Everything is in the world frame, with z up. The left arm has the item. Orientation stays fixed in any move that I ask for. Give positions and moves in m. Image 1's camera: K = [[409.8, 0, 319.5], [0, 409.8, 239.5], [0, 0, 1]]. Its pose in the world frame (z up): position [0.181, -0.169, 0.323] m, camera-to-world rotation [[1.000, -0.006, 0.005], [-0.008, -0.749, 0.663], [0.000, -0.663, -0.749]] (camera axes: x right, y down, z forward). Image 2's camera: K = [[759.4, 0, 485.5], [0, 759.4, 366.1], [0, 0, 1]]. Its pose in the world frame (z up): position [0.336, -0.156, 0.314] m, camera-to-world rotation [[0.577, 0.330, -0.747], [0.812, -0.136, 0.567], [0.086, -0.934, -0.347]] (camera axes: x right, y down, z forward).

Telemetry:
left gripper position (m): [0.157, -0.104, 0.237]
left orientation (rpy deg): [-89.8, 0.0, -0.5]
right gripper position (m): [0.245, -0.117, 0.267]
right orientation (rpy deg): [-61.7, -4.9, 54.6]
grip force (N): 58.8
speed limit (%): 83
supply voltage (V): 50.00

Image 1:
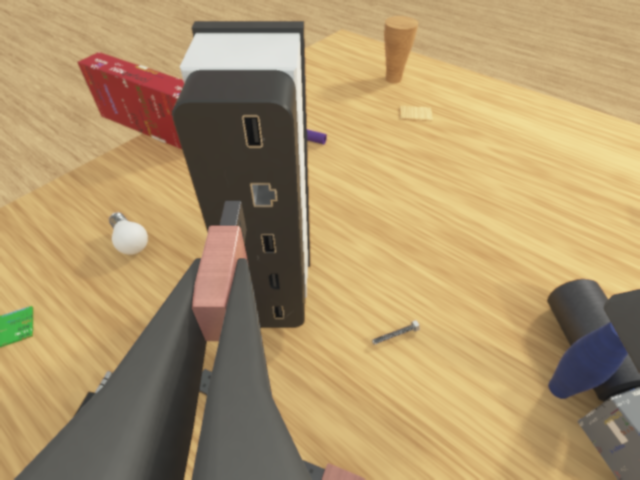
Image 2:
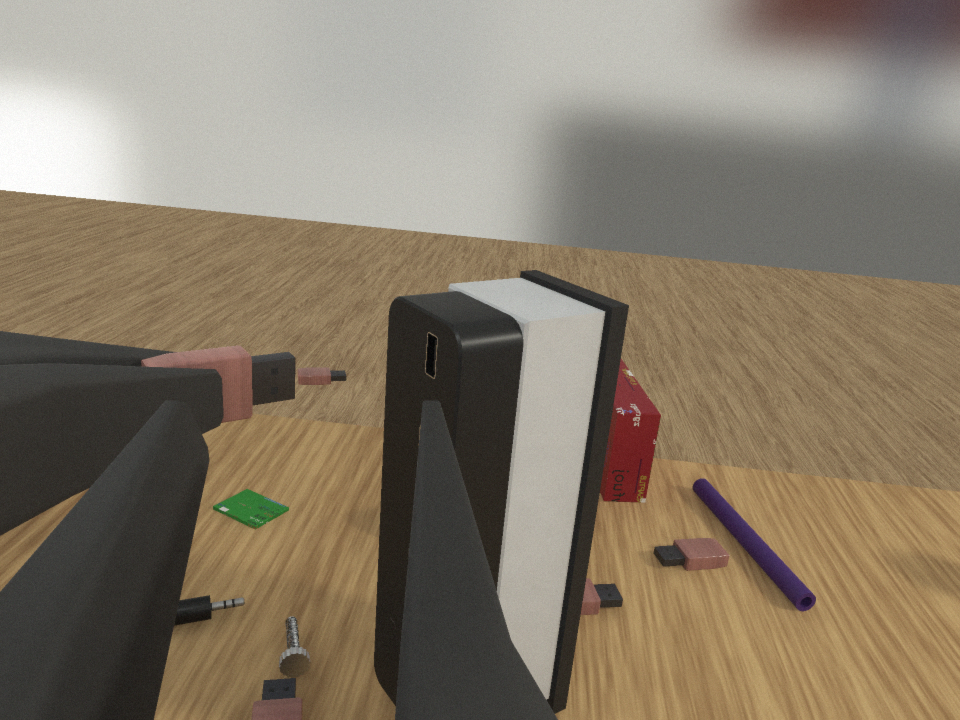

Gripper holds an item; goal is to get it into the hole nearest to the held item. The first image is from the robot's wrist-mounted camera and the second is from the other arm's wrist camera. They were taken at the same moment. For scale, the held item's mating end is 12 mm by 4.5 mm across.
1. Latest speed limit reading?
83%
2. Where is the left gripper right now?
[0.157, -0.104, 0.237]
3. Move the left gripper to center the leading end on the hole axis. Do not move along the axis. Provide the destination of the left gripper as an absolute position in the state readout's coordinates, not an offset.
[0.157, -0.104, 0.237]
